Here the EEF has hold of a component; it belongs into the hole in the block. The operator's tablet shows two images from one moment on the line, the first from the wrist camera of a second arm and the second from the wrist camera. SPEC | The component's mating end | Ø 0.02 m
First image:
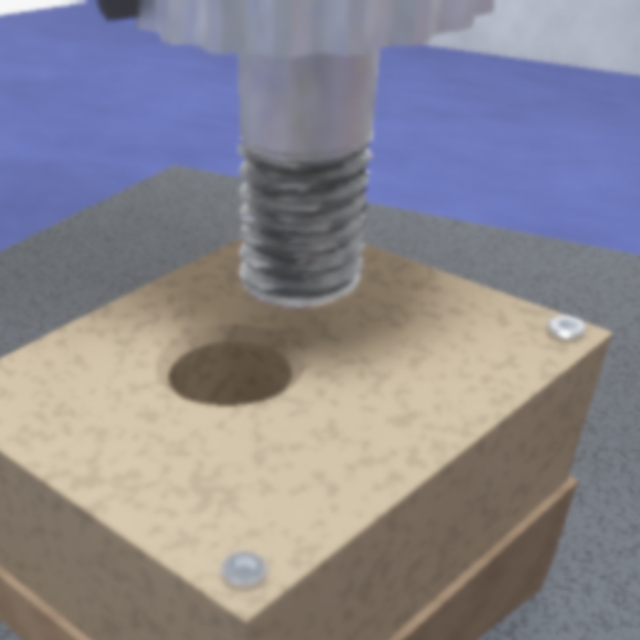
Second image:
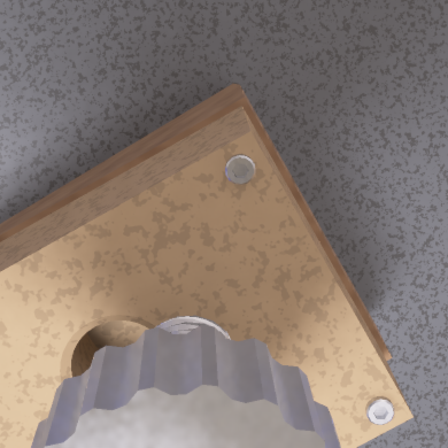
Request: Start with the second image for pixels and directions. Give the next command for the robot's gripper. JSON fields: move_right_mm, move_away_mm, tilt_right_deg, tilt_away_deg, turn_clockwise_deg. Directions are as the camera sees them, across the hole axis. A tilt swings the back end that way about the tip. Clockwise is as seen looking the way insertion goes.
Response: {"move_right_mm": -13.4, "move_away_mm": 7.6, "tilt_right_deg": 0, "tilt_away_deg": 0, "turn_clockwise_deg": 0}
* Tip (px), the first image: [300, 280]
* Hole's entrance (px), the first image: [229, 363]
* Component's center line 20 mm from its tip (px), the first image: [304, 155]
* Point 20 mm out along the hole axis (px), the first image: [227, 246]
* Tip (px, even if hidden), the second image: [187, 360]
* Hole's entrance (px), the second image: [119, 370]
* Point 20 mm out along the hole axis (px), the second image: [112, 417]
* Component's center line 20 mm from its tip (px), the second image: [187, 408]
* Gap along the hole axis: 9.0 mm
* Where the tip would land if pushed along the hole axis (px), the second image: [187, 341]
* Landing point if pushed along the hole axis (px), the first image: [298, 329]
